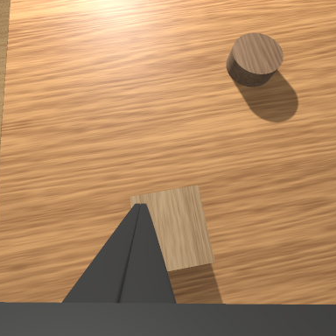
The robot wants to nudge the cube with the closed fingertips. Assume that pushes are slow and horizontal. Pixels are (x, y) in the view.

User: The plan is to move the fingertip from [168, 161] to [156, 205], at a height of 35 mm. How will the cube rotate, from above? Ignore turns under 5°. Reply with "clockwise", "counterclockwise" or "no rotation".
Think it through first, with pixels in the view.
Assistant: In the view, it goes mostly down.
The center of mass is at [168, 226].
The push's line passes left of the center of mass.
Pushing down, left of the center of mass, turns it counterclockwise.
Answer: counterclockwise
